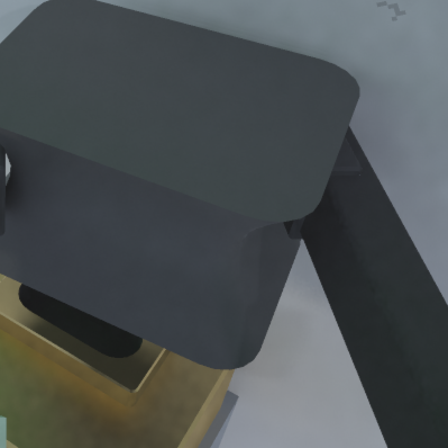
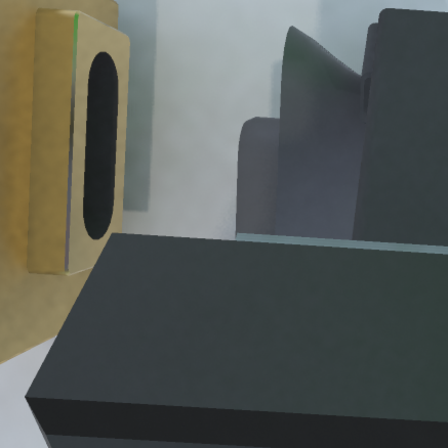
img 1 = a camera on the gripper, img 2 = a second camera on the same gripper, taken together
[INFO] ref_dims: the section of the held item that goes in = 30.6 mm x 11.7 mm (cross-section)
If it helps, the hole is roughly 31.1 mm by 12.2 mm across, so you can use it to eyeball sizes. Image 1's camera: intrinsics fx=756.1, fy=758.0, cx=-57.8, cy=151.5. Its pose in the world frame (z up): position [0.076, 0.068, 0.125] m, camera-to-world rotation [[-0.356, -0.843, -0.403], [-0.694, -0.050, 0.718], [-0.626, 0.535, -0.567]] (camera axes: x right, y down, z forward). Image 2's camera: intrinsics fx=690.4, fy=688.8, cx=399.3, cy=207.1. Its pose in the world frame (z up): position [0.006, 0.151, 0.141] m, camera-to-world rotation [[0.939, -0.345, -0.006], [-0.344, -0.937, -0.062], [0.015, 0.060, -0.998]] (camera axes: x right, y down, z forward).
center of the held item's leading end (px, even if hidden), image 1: (124,263)
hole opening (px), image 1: (78,313)
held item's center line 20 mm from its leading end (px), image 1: (136,193)
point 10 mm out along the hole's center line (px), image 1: (82,286)
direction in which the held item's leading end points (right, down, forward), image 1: [0.04, 0.75, 0.66]
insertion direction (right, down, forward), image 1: [0.04, 0.75, 0.66]
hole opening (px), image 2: (101,146)
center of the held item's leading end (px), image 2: (243,208)
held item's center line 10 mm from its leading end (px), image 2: (303,212)
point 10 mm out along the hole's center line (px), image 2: (162,150)
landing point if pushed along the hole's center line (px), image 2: (99,198)
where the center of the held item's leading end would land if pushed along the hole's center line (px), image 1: (111,332)
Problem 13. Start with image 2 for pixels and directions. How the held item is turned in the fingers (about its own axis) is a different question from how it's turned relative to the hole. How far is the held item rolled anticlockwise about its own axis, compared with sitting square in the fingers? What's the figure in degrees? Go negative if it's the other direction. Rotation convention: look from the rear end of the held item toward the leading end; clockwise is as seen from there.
-30
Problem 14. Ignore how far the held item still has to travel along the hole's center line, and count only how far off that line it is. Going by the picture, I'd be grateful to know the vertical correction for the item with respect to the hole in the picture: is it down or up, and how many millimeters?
Up, 8.6 mm
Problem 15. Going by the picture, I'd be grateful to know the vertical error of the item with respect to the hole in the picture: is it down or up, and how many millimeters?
Down, 8.6 mm
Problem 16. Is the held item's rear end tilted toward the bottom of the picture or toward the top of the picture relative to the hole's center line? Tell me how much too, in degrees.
0 deg
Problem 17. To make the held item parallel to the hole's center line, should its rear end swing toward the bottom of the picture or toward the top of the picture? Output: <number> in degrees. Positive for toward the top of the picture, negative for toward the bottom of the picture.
0
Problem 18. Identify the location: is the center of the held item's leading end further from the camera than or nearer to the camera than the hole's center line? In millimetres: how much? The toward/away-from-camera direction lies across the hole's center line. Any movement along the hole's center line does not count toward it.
0.3 mm further
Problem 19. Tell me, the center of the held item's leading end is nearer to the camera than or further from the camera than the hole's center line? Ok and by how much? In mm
0.3 mm further
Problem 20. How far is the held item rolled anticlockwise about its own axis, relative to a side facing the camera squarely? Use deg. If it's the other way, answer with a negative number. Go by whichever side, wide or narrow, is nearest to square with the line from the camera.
10
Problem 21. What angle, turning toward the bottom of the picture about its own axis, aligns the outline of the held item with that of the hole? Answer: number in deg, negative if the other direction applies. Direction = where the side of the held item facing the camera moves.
-6
